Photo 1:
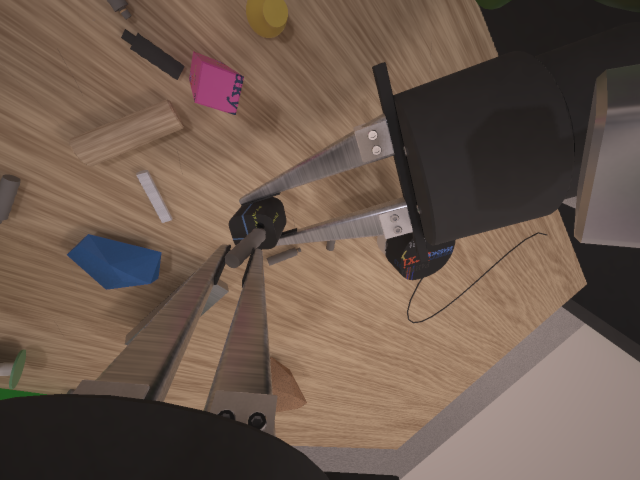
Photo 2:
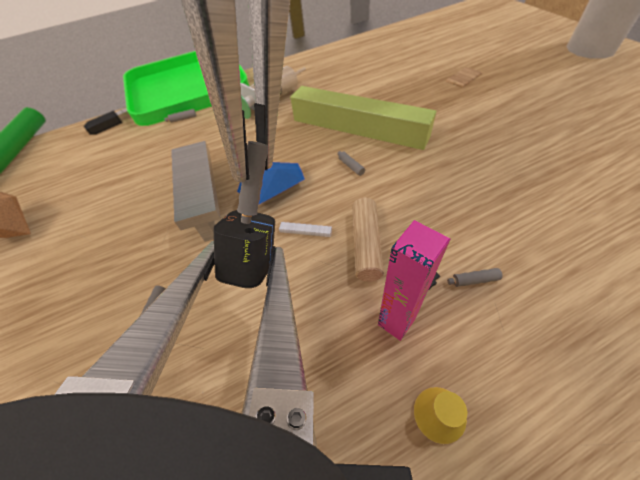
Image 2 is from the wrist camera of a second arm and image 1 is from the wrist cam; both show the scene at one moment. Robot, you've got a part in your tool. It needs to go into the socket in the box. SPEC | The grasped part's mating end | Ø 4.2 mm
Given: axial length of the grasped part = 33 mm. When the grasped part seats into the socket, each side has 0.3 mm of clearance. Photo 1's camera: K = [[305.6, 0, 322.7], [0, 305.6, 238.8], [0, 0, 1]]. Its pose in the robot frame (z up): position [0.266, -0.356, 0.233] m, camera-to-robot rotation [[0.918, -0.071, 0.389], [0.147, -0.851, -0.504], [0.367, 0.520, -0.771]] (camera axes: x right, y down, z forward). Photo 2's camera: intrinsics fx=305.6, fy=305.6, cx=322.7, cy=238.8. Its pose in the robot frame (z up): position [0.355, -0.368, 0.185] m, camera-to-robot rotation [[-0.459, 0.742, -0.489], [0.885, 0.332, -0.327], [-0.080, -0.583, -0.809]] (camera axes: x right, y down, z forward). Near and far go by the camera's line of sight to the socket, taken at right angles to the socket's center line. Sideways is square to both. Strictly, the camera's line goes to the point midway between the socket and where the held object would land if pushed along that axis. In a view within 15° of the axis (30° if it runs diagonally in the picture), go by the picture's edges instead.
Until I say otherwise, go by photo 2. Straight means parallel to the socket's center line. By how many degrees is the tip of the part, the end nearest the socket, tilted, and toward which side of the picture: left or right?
7° to the left

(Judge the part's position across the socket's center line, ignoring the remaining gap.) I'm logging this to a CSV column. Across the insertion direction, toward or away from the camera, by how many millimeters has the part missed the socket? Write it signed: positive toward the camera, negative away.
1.8

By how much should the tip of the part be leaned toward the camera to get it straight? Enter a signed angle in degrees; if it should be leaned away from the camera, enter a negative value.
-6°

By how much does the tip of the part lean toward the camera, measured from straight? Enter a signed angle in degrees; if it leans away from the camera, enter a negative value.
6°
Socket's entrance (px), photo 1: (260, 226)
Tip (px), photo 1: (262, 231)
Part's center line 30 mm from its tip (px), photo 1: (235, 258)
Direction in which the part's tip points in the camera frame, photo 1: [0.25, -0.43, 0.87]
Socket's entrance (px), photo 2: (249, 230)
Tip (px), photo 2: (245, 221)
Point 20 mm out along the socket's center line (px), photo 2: (251, 187)
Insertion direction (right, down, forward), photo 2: [-0.14, 0.86, 0.49]
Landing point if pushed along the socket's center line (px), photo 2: (245, 232)
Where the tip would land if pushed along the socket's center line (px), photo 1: (264, 227)
